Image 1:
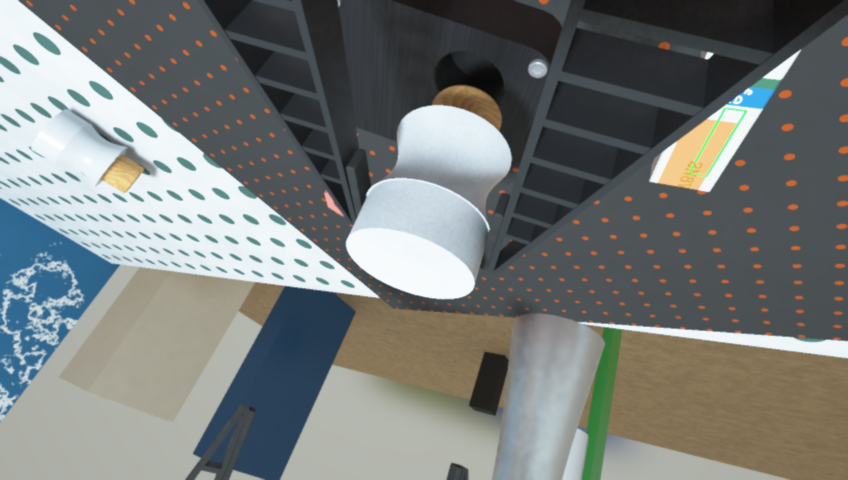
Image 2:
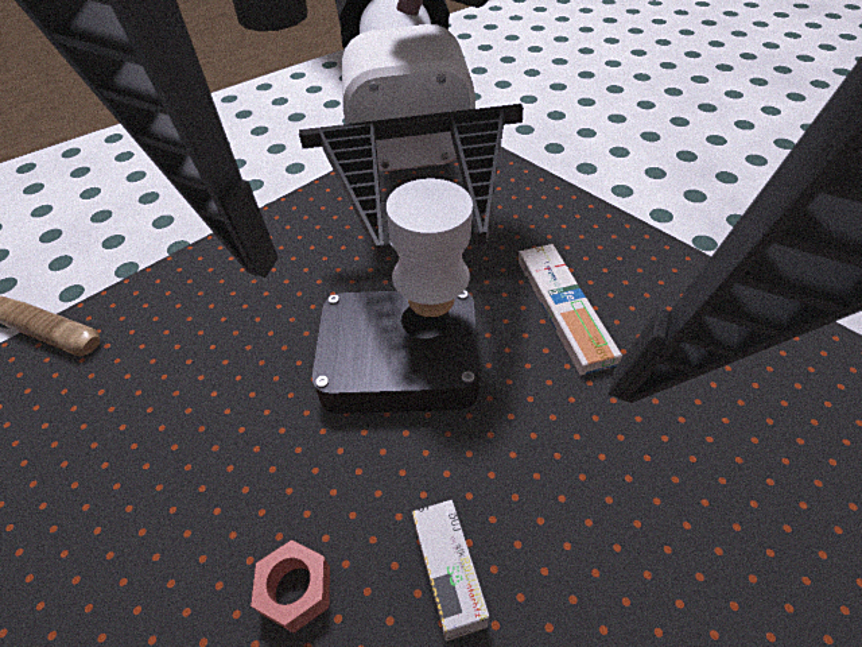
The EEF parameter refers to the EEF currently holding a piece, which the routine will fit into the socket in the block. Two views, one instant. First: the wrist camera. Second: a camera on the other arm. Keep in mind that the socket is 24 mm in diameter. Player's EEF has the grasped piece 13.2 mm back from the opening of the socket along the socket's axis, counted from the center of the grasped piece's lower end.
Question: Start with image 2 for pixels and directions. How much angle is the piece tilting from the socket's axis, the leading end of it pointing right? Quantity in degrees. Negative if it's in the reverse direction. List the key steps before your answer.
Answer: Leading end at (431, 300)
50 mm back along its center line: (429, 218)
If it were straight, that would be at (426, 218)
The difference has a component of 3.6 px right
At about 2.41 px/mm, that's 3.6 / 2.41 = 1.5 mm
Its back end leans asin(1.5 / 50) = 2° that way, so its leading end points left
Answer: -2
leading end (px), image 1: (467, 112)
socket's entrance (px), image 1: (468, 83)
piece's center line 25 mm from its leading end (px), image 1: (444, 172)
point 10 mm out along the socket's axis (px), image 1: (459, 103)
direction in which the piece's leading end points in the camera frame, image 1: [0.31, -0.83, 0.47]
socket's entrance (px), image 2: (425, 319)
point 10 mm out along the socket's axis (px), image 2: (424, 305)
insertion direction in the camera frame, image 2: [0.04, 0.64, 0.77]
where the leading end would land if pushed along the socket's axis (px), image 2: (432, 317)
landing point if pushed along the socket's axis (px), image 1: (478, 85)
